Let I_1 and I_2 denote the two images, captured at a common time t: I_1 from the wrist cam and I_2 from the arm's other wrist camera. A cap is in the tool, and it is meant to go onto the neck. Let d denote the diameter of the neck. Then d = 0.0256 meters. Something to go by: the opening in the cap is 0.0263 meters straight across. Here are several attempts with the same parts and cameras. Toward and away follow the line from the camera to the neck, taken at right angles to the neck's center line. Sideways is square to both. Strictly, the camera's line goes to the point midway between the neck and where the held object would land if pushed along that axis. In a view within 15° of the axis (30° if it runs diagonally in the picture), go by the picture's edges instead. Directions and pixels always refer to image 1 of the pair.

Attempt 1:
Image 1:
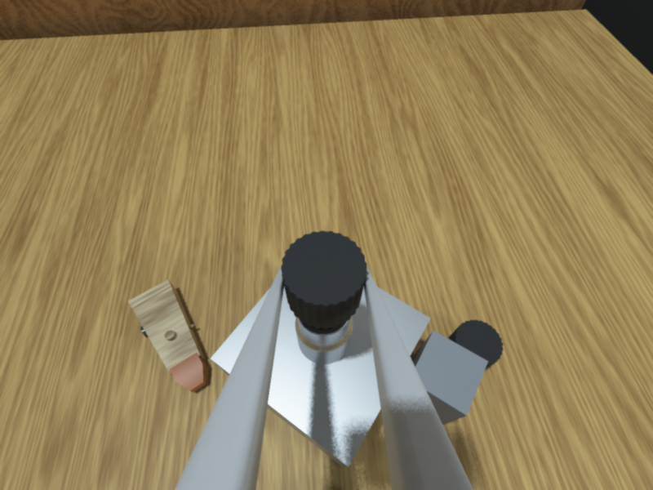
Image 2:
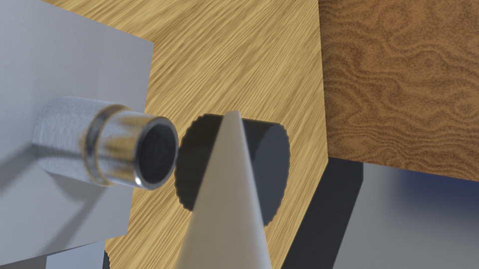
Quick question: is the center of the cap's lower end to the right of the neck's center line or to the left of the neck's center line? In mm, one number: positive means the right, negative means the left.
0.0
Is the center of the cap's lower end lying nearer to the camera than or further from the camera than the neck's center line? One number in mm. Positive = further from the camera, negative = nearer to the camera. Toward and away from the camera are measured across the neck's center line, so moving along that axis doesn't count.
0.0
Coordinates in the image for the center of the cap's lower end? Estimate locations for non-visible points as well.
(324, 293)
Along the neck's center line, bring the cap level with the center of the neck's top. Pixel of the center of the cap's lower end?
(324, 308)
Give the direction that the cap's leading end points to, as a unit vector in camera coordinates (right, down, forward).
[0.00, 0.53, 0.85]

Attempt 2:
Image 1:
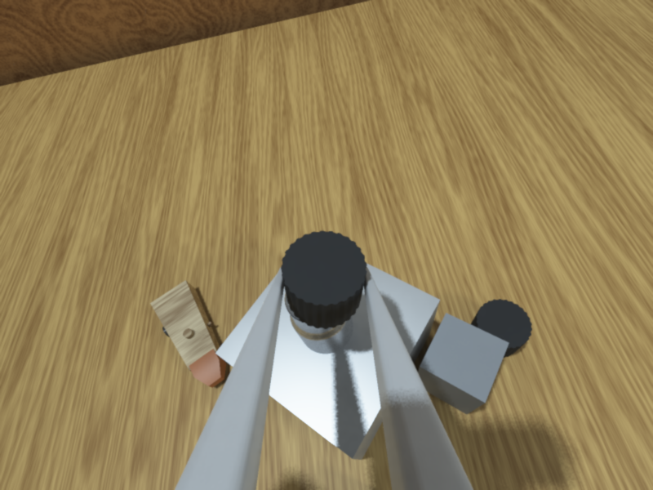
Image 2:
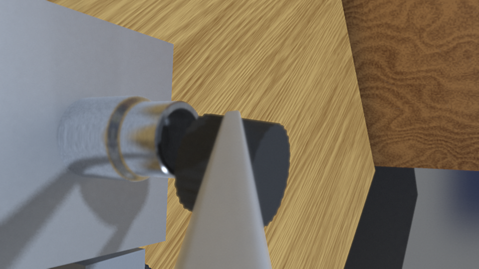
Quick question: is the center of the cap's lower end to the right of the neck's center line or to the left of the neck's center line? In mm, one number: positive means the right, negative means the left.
5.5
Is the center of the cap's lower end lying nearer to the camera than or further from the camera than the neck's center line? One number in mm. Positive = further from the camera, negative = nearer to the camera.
-4.9
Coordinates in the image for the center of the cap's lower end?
(324, 293)
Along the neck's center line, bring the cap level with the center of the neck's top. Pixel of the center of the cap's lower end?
(326, 299)
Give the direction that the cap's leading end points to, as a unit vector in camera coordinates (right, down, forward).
[0.00, 0.53, 0.85]

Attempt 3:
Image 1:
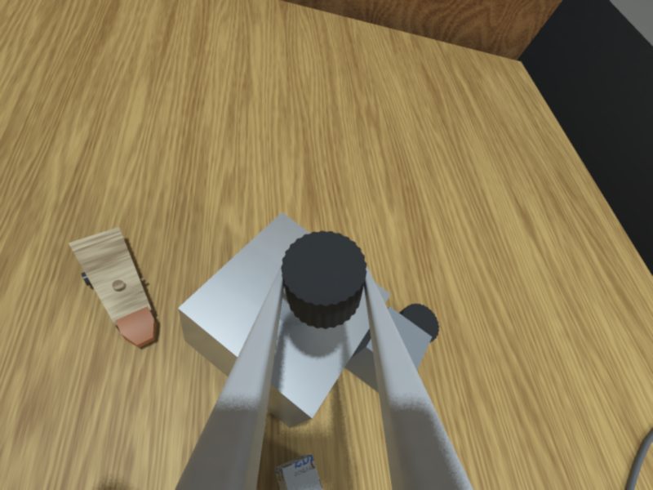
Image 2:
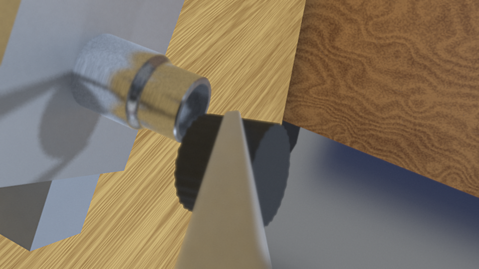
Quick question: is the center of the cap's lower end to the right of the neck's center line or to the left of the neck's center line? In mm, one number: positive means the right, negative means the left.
10.6
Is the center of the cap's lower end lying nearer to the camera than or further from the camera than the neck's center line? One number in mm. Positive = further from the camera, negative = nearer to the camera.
-17.6
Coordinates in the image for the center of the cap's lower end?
(324, 293)
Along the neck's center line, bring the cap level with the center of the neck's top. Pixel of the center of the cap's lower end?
(315, 306)
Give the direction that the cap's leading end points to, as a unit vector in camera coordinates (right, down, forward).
[0.00, 0.53, 0.85]

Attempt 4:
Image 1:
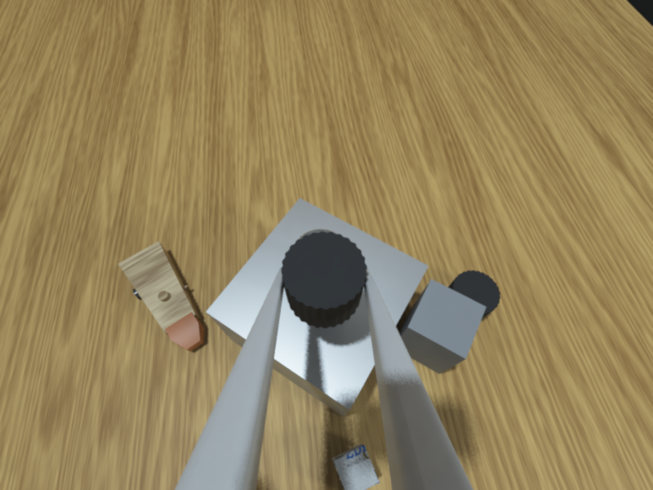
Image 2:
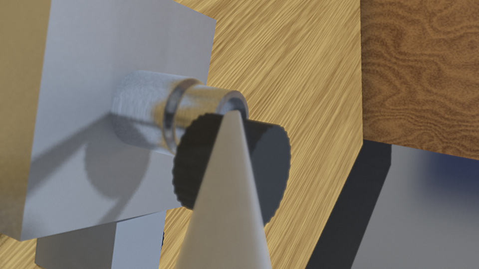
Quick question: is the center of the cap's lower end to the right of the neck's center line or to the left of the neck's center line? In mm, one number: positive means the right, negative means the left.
1.4
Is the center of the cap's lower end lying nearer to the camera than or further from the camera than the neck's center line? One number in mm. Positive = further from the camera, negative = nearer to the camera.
-19.6
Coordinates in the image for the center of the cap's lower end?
(323, 292)
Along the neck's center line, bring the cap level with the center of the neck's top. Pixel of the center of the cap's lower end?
(323, 292)
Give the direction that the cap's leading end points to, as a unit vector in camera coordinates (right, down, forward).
[0.00, 0.47, 0.88]
